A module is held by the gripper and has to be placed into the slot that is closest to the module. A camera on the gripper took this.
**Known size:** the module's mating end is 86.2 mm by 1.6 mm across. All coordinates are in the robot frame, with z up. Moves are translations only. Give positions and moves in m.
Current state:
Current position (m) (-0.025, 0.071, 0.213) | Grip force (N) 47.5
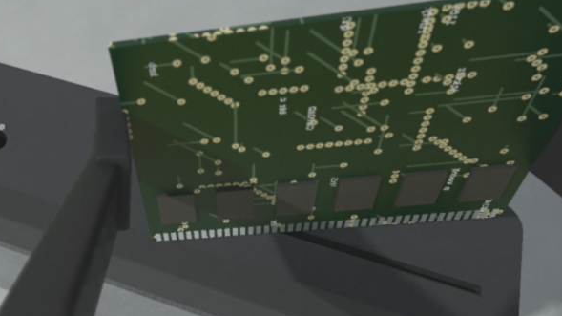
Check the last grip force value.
47.5 N
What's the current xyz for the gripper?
(-0.025, 0.071, 0.213)
